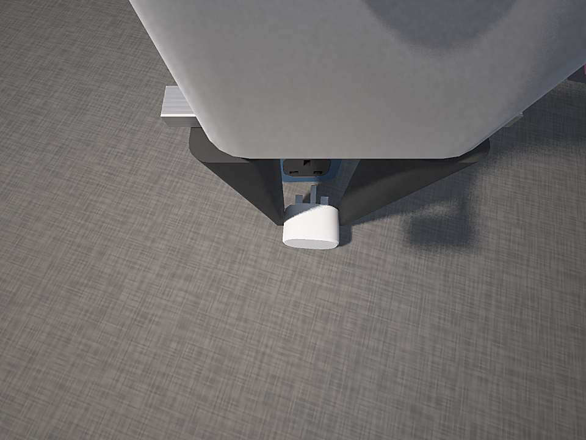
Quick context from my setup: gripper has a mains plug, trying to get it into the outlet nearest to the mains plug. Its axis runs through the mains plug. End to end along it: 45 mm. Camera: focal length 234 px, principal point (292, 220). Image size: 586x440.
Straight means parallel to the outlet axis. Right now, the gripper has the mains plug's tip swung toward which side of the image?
Right

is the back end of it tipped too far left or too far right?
left

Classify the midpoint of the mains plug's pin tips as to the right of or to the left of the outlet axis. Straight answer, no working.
Right

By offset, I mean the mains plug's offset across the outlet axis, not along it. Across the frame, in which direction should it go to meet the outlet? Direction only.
left

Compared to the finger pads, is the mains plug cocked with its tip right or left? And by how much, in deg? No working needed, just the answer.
Right, 4°

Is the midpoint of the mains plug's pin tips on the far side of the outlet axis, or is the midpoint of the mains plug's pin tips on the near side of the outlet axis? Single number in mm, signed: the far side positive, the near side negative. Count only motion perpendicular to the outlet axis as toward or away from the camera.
-2.1

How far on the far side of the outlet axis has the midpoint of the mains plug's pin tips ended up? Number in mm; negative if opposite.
-2.1

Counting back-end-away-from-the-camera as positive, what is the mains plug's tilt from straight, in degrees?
-3 degrees

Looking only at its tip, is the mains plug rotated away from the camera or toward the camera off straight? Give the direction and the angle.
Away from the camera, 3°
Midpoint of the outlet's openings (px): (306, 167)
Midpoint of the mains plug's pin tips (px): (312, 191)
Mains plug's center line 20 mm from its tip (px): (311, 213)
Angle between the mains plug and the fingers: 86°
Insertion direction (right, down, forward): [-0.01, -0.96, 0.28]
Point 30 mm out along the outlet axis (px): (307, 199)
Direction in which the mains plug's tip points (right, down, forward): [0.07, -0.94, 0.33]
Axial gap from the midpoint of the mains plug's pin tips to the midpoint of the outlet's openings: 23.7 mm
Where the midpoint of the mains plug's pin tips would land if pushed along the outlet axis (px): (311, 166)
